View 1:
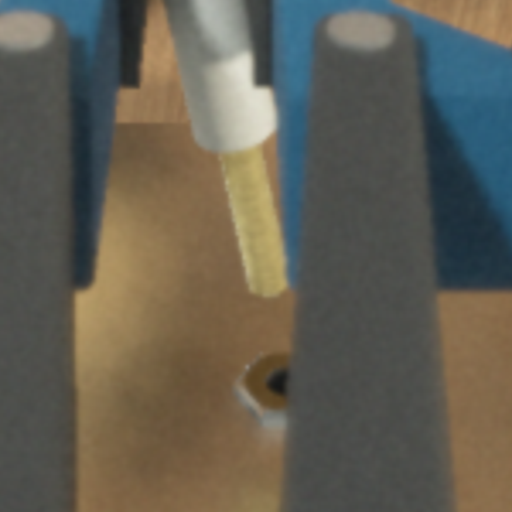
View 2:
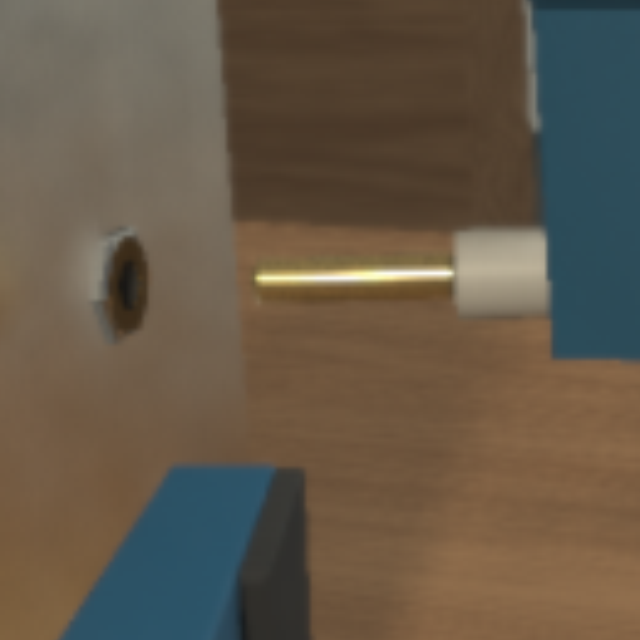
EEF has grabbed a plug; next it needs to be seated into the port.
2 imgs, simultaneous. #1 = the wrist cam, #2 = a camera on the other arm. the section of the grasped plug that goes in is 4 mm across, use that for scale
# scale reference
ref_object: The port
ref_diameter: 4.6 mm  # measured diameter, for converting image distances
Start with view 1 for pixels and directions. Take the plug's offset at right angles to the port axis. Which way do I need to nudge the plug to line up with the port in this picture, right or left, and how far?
Right, 2 mm

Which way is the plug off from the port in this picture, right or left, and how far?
Left, 2 mm

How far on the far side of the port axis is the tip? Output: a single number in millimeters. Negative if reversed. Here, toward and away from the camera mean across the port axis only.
0

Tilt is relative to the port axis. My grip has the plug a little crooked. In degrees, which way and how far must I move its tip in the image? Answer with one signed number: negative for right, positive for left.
11°

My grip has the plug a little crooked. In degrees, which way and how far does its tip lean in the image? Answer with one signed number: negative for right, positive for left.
-11°
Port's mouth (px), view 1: (287, 381)
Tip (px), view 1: (270, 287)
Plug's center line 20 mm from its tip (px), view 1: (231, 109)
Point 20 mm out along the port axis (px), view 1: (290, 208)
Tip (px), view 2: (254, 281)
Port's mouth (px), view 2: (128, 285)
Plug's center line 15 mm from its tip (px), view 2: (424, 276)
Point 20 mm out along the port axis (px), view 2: (344, 287)
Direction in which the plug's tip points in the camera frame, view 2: [-1.00, 0.03, 0.01]
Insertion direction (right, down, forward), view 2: [-0.98, -0.01, 0.21]
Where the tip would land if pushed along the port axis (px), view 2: (137, 279)
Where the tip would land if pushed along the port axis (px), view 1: (269, 381)

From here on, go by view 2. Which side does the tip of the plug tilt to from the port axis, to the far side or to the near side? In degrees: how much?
11° to the near side
